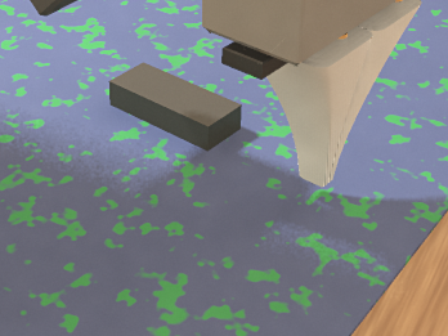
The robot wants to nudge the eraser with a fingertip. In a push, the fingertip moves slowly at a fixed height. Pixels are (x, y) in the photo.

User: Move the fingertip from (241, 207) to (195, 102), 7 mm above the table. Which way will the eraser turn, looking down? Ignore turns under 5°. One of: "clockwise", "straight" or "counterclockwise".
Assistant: counterclockwise
